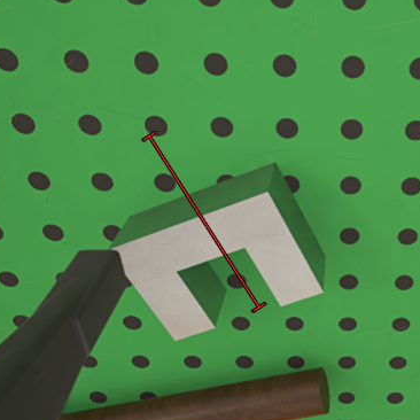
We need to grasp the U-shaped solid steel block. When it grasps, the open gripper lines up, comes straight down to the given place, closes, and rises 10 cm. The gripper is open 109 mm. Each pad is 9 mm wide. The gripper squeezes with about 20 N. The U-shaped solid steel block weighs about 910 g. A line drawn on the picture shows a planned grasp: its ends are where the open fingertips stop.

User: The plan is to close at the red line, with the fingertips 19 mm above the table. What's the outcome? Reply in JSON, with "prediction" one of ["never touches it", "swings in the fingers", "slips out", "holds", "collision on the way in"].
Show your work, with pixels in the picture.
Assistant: Open fingertips: (149, 136) and (258, 307)
Way in: clear.
The fingers overlap it by 11 mm from their tips.
Width at the pads: 23 mm
Once gripped, the pads press on it head-on.
Weight: about 910 g
Center of mass: (220, 246), 16 mm horizontally from the middle of where it's gripped
The pads can hold that.
Answer: {"prediction": "holds"}
